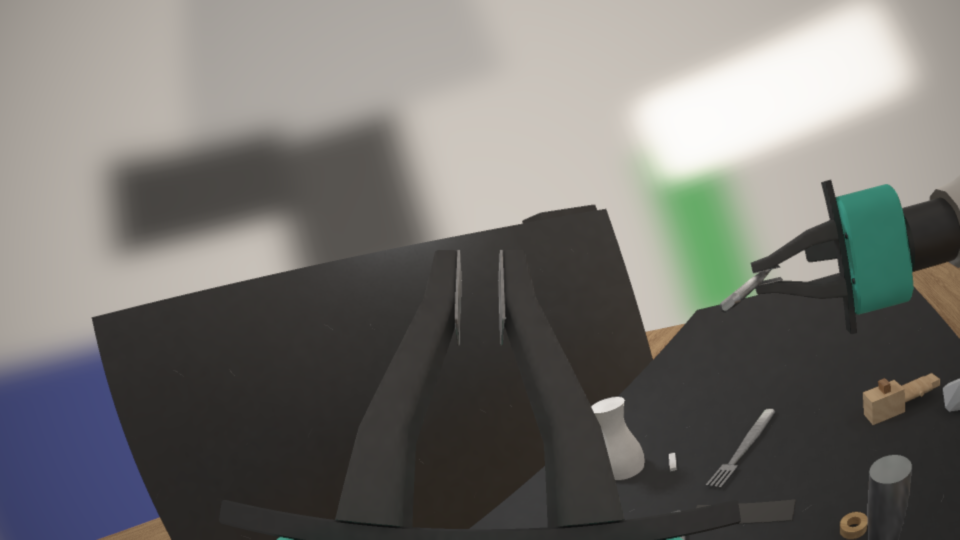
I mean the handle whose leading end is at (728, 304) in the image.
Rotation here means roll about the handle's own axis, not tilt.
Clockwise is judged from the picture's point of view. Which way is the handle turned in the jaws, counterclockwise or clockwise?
Counterclockwise
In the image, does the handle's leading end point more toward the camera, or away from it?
Toward
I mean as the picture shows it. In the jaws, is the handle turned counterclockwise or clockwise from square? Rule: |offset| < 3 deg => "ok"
Counterclockwise
